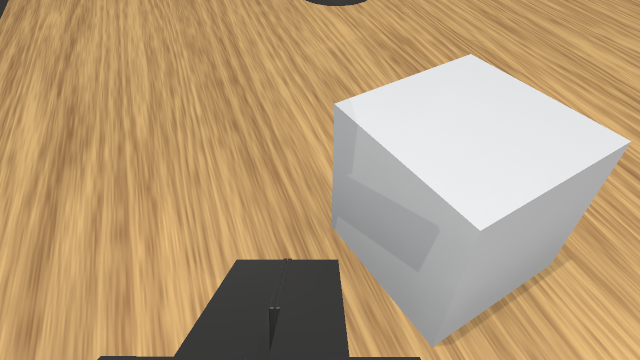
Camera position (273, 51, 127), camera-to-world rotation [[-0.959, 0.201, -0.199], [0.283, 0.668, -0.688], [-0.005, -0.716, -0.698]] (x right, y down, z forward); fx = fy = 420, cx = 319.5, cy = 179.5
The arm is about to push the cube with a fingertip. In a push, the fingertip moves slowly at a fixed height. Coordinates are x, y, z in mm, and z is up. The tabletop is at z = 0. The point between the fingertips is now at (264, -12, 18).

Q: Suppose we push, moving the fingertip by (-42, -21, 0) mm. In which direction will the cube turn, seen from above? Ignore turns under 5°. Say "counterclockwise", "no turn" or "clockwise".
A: clockwise
